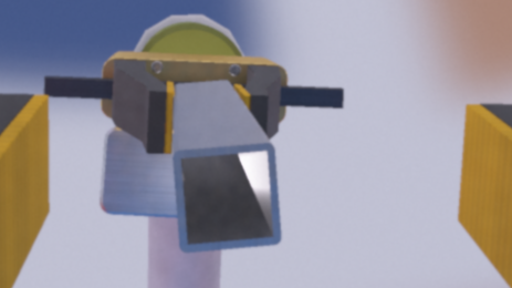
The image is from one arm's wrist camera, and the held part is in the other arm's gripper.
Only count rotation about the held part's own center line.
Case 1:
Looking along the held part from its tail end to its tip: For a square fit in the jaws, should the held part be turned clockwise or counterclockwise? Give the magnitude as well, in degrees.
7° counterclockwise
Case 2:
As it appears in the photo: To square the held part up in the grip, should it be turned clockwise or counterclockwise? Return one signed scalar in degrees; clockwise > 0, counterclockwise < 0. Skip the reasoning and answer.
7
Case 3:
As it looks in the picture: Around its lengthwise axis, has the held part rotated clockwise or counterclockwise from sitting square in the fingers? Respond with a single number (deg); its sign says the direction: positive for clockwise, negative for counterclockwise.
-7
